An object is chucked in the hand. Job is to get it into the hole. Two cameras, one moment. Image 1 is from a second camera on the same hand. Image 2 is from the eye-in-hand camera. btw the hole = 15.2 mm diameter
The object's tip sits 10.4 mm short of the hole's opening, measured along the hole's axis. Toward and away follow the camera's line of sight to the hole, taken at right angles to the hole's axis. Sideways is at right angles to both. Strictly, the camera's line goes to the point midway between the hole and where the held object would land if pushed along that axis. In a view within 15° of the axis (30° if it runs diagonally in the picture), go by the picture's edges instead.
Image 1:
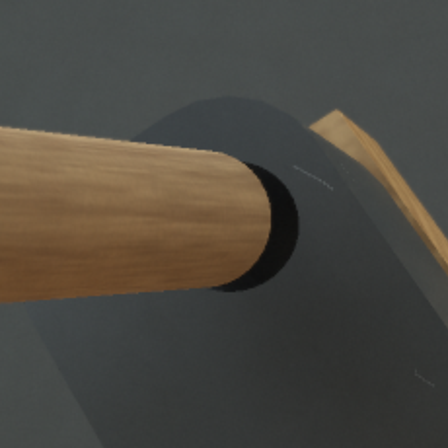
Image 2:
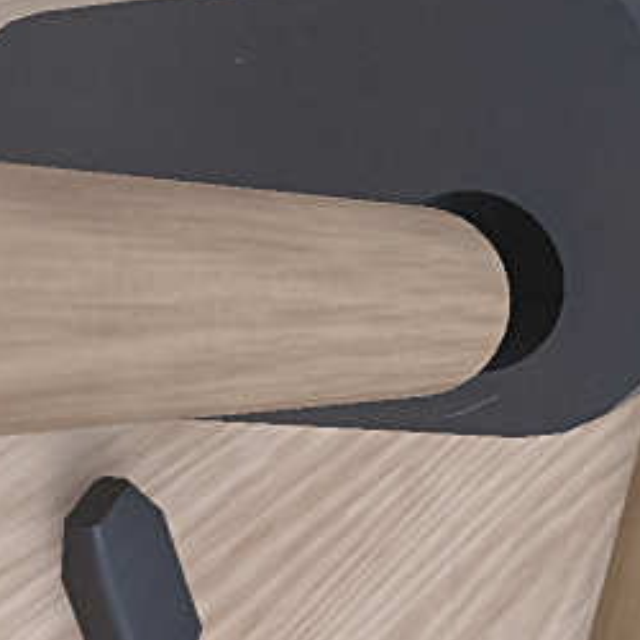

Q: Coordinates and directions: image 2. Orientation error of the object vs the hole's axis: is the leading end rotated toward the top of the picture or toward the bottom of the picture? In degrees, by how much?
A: Down, 8°
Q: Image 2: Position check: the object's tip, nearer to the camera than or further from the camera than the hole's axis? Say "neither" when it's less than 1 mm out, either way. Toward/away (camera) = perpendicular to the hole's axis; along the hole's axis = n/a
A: neither
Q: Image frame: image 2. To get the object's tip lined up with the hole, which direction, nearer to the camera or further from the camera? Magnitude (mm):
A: Nearer, 0.1 mm
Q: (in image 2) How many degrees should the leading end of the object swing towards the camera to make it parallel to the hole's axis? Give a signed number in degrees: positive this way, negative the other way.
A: 4
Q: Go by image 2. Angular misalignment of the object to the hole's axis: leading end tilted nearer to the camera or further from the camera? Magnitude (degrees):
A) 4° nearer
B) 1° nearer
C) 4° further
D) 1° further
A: C
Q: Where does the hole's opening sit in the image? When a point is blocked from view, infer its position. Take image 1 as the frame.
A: (228, 226)
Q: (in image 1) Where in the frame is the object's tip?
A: (204, 219)
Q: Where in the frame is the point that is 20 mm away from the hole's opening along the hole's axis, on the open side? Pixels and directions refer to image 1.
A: (179, 210)
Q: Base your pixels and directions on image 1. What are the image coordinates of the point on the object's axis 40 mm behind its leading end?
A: (15, 215)
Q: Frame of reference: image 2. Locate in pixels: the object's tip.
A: (416, 301)
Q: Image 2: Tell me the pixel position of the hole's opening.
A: (468, 282)
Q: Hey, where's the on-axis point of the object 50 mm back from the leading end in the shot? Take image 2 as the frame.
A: (72, 299)
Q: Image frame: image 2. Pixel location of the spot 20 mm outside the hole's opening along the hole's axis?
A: (365, 320)
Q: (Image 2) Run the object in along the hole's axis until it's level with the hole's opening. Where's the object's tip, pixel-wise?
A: (467, 282)
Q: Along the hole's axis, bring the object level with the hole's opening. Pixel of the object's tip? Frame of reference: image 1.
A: (229, 226)
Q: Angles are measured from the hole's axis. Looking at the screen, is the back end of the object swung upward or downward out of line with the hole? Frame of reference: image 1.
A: downward
